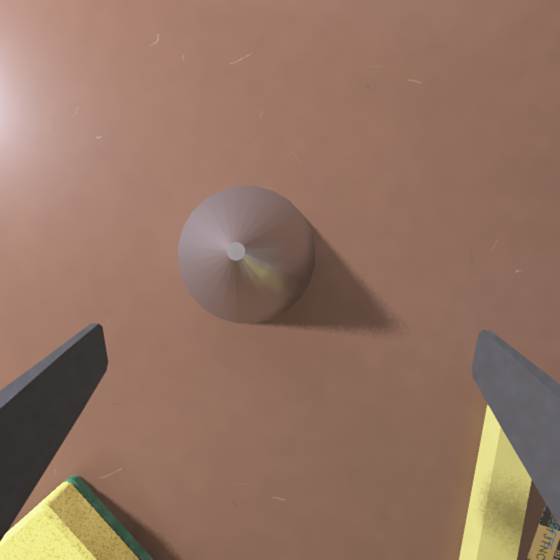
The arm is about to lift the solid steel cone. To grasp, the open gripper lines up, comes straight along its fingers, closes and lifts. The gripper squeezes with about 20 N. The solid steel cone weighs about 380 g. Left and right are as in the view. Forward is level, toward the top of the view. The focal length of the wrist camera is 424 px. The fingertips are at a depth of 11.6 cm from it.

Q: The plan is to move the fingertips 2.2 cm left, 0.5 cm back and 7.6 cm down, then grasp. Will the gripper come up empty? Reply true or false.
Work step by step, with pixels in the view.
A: Open fingertips: [130, 326] and [352, 330]
Their height above the table: 1.0 cm
Way in: clear.
Between the pads: nothing. They close 0.4 cm short of it.
Answer: true

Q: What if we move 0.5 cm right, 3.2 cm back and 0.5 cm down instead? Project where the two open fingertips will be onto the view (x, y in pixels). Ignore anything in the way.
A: [132, 452] and [484, 461]

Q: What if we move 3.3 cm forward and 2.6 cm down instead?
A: [138, 234] and [441, 237]
